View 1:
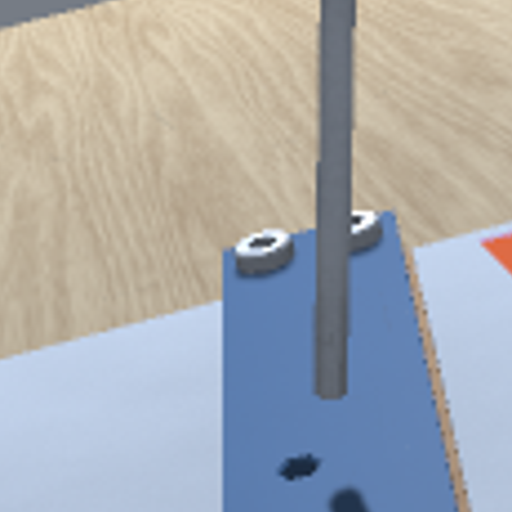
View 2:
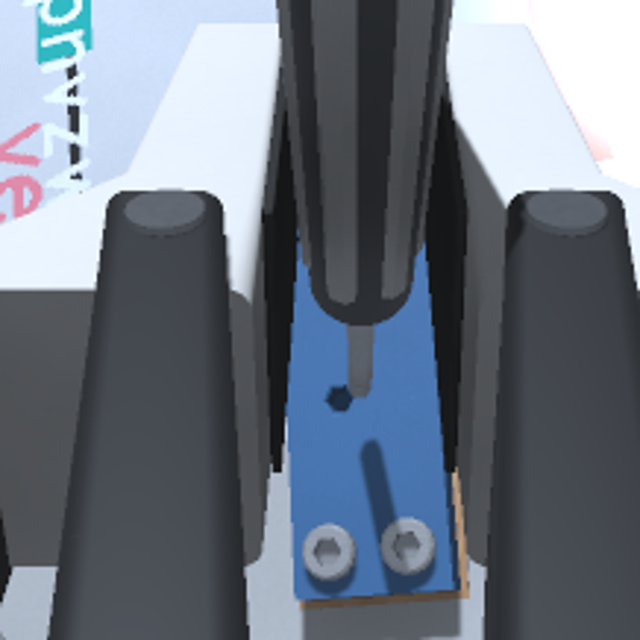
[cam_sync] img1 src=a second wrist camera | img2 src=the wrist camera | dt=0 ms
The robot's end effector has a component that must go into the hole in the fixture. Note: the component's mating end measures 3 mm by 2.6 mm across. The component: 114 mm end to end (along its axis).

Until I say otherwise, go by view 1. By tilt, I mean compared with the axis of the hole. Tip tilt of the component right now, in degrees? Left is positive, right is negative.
+15°
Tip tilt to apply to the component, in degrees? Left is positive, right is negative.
-15°
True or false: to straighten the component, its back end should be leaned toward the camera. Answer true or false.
true
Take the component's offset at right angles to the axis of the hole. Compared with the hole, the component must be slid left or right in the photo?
Left
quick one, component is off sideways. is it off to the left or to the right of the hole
to the right
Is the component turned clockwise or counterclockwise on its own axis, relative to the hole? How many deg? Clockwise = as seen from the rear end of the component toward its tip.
Unclear from this view: probably between 29° clockwise and 2° counterclockwise. I'd look again from closer, or from another side.
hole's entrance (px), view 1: (299, 467)
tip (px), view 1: (330, 395)
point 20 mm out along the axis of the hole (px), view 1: (245, 270)
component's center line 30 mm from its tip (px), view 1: (336, 62)
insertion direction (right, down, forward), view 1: [0.23, 0.89, 0.40]
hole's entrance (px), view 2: (338, 400)
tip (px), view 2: (359, 388)
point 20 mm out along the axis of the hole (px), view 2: (295, 374)
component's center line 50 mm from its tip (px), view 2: (361, 238)
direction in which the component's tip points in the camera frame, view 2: [0.00, 0.42, 0.91]
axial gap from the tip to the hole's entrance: 0.0063 m
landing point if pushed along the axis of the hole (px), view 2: (371, 396)
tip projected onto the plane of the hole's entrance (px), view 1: (346, 455)
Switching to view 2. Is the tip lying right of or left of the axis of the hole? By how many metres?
right, 0.0044 m
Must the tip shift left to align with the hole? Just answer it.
yes
